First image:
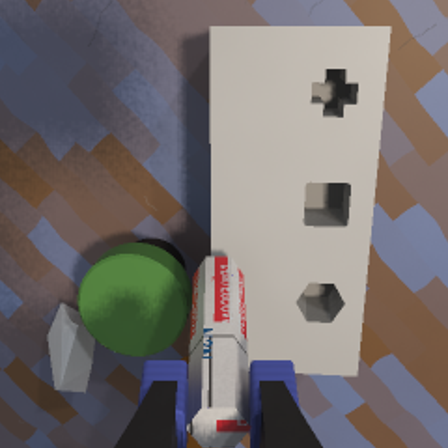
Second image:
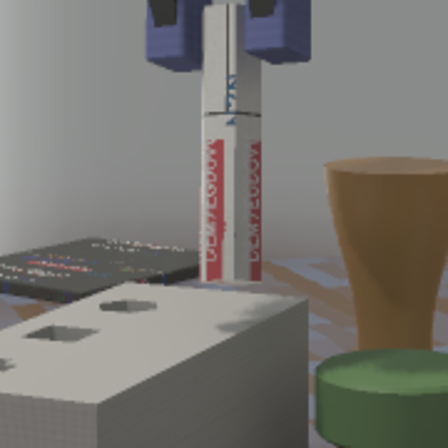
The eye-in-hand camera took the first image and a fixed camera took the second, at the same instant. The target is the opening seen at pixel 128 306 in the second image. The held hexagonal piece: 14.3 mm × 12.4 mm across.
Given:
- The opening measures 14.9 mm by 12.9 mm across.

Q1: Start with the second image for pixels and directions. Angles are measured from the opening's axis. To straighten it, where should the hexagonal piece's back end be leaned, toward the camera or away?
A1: It should be leaned toward the camera.
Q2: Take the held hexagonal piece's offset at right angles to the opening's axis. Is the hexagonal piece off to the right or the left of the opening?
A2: It's off to the right.
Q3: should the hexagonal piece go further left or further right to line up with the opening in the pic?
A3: further left
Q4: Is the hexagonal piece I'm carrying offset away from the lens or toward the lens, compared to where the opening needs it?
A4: It's offset toward the lens.
